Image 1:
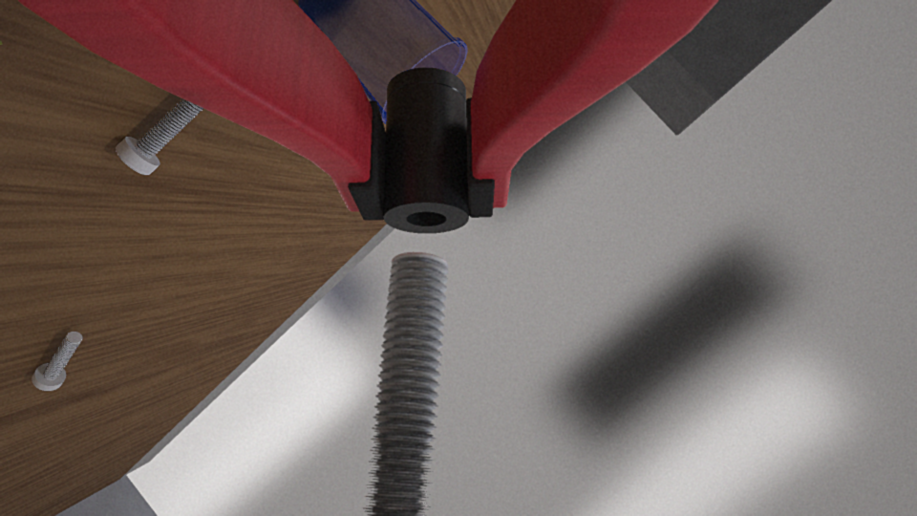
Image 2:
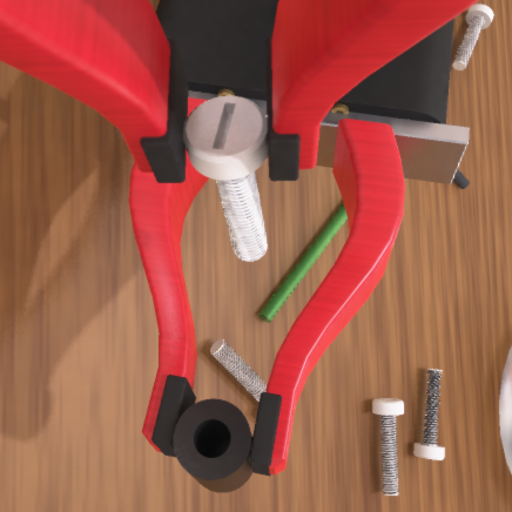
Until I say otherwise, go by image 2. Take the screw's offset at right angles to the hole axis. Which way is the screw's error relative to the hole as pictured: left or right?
Right
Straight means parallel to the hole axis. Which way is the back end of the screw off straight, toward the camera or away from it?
Away from the camera, by 6°.
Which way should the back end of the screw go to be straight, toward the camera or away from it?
Toward the camera, by 6°.
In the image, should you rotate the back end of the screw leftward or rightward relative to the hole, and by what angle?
Rightward, 2°
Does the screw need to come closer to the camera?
Yes.
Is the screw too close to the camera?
No.
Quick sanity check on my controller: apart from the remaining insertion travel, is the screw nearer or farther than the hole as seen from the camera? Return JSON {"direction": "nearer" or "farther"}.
{"direction": "farther"}
